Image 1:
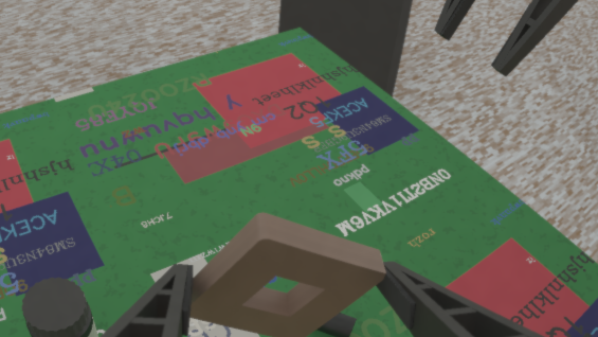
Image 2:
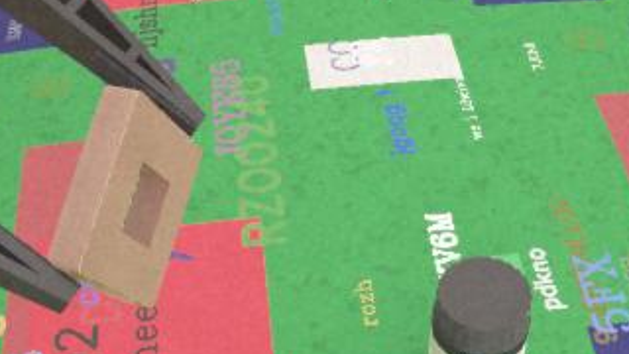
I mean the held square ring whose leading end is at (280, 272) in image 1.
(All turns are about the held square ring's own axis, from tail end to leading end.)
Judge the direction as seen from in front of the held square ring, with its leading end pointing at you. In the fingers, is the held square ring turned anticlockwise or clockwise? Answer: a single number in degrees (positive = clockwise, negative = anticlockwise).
-29

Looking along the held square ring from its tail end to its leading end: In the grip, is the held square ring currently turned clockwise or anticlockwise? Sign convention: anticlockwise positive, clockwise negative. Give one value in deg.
-29

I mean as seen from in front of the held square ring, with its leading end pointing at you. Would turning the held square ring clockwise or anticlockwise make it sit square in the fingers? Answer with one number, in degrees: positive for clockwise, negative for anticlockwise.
29

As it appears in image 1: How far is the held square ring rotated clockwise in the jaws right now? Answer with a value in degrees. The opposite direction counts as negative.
29
